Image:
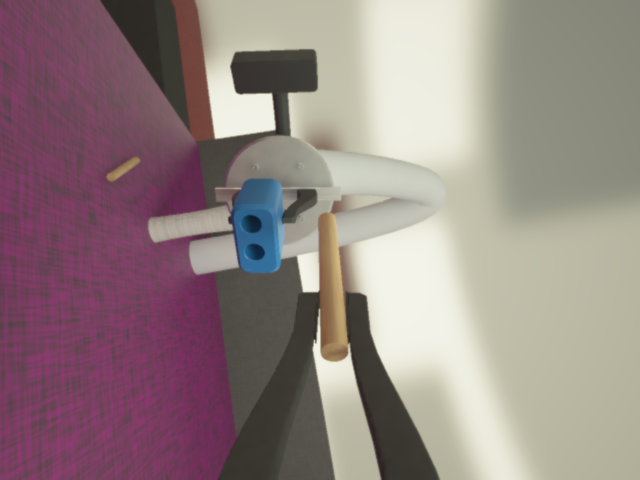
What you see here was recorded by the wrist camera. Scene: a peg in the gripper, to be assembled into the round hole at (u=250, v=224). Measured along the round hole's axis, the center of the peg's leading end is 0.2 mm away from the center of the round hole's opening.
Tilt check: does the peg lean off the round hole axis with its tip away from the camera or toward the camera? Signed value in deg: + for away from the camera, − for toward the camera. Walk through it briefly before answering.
Tip at (326, 220)
50 mm back along its center line: (331, 292)
If it were straight, that would be at (331, 290)
The difference has a component of 1.8 px away from the camera
At about 2.31 px/mm, that's 1.8 / 2.31 = 0.8 mm
Its rear end leans asin(0.8 / 50) = 1° that way, so its tip points toward the camera
=> -1
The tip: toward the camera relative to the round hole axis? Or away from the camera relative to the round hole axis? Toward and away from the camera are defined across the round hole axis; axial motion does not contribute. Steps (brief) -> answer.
Tip at (326, 220), round hole at (250, 224)
Gap along the axis ≈ 0.2 mm
Pushed straight in, it lands at (326, 219)
Its miss has a component of 14.4 px toward the camera
Scale that way ≈ 1.9 px/mm
Offset = 14.4 / 1.9 = 7.6 mm
=> toward
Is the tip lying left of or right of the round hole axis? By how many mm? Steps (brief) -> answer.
Tip at (326, 220), round hole at (250, 224)
Gap along the axis ≈ 0.2 mm
Pushed straight in, it lands at (326, 219)
Its miss has a component of 74.7 px right
Scale that way ≈ 2.19 px/mm
Offset = 74.7 / 2.19 = 34.1 mm
=> right, 34.1 mm
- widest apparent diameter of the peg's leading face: 18 px
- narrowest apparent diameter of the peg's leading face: 15 px
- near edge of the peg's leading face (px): (328, 212)
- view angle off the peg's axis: 30 deg
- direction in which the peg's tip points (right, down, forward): [-0.01, -0.54, 0.84]
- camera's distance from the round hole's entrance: 16.9 cm
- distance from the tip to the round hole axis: 35.0 mm
